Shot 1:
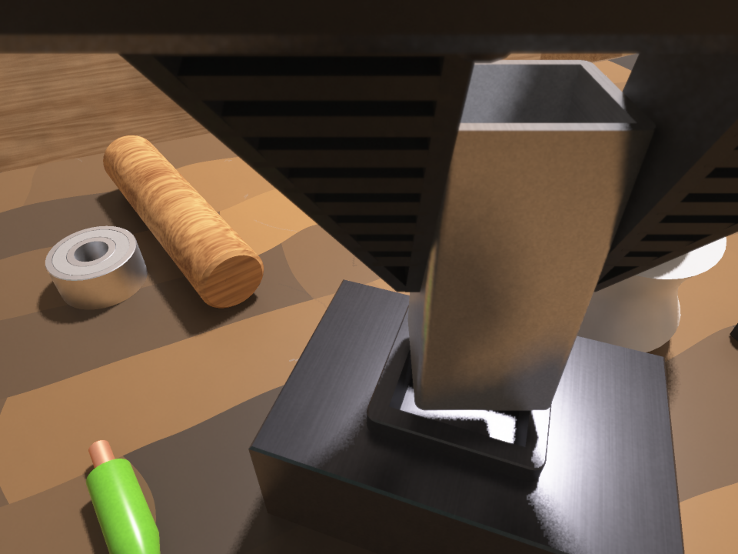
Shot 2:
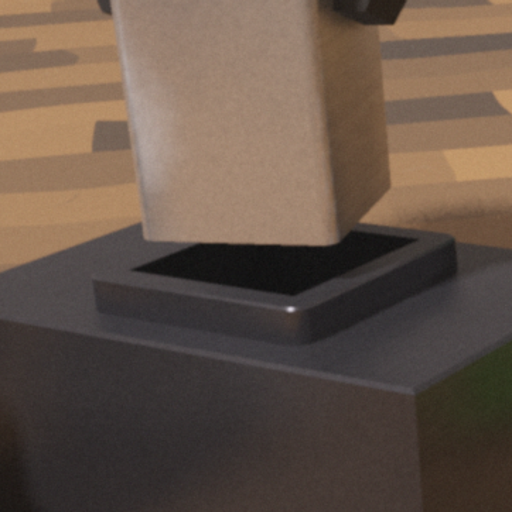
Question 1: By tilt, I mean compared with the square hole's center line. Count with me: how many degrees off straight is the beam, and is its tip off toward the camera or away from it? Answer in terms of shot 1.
2.3 degrees, toward the camera.
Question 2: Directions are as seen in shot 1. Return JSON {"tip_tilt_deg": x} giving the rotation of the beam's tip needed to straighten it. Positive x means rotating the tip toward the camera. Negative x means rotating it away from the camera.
{"tip_tilt_deg": -2.3}
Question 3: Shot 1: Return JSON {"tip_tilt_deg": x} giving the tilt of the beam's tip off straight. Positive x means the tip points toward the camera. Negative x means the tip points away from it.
{"tip_tilt_deg": 2.3}
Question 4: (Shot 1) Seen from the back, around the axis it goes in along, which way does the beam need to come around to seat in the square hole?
Clockwise
